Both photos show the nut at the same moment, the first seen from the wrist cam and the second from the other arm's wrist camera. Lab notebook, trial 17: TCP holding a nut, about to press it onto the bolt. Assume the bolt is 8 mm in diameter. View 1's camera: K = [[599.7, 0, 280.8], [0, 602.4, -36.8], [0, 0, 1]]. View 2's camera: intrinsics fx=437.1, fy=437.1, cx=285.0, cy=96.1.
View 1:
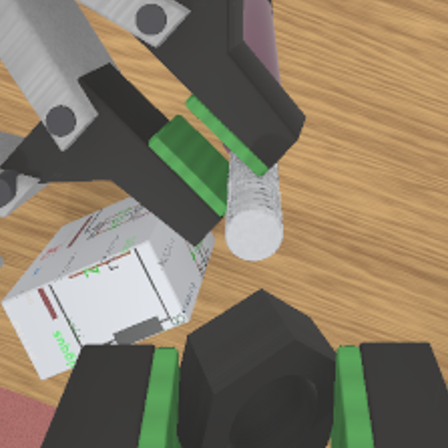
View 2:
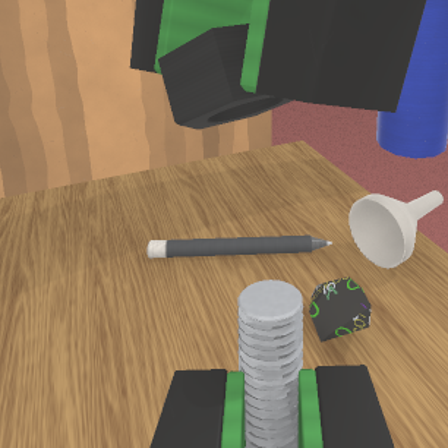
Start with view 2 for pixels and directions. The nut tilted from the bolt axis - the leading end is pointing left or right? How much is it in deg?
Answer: 16 deg right
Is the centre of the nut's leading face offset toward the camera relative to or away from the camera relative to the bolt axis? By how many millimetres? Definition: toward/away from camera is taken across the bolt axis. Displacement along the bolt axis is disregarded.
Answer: 3.6 mm toward
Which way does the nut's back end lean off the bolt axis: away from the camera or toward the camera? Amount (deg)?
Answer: 19 deg away
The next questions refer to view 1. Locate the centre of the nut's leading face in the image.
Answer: x=242, y=360
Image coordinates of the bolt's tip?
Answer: x=254, y=236
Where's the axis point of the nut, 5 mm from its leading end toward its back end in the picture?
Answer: x=265, y=404
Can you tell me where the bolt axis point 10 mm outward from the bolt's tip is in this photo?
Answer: x=254, y=292
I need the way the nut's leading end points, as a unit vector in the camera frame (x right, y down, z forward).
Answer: [-0.46, -0.17, 0.87]
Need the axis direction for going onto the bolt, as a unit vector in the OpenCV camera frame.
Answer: [-0.05, -0.20, 0.98]
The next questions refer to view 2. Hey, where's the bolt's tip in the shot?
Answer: x=270, y=297
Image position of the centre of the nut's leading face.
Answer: x=246, y=109
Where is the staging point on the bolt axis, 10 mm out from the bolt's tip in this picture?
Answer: x=269, y=218
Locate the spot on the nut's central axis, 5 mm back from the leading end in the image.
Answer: x=232, y=64
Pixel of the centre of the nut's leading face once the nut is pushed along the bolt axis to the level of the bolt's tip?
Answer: x=249, y=317
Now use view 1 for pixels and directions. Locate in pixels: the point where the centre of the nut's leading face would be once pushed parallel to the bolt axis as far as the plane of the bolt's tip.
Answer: x=244, y=208
